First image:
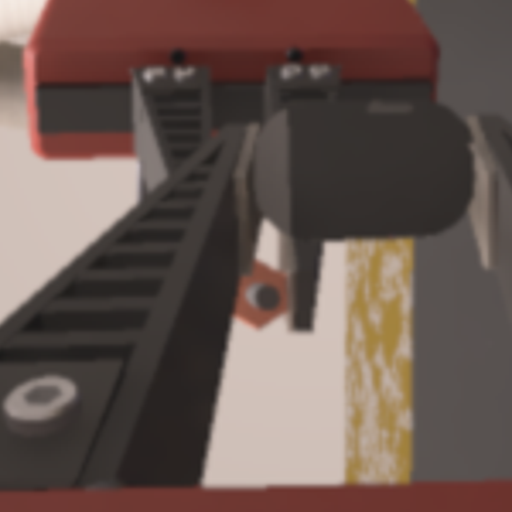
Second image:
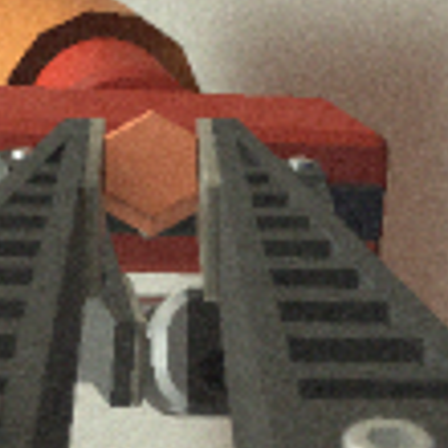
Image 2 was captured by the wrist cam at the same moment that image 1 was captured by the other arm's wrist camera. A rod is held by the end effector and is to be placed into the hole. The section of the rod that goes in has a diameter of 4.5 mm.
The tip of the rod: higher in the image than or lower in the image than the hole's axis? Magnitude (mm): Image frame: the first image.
Lower, 23 mm
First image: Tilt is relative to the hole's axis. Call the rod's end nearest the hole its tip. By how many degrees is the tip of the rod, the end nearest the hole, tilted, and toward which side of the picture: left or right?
9° to the right
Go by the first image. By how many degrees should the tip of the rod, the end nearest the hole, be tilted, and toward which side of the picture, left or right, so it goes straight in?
9° to the left
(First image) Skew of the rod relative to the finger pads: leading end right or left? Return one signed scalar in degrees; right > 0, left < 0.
0
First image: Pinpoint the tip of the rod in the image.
(267, 297)
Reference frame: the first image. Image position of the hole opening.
(328, 163)
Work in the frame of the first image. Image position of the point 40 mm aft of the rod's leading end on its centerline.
(255, 293)
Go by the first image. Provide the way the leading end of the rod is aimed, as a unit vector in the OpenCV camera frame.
[0.10, -0.18, -0.98]
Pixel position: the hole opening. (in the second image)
(219, 369)
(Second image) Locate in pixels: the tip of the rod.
(151, 224)
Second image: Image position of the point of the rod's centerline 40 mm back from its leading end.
(151, 175)
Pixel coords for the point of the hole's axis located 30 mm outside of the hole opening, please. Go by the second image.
(263, 360)
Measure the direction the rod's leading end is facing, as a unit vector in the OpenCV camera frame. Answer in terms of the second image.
[0.04, 0.29, 0.96]
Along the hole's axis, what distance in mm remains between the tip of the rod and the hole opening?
Hard to tell at this size: about 0 to 5 mm. A closer look would settle it.
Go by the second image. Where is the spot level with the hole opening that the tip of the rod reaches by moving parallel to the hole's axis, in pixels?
(149, 226)
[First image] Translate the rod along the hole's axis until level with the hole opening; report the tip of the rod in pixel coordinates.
(266, 298)
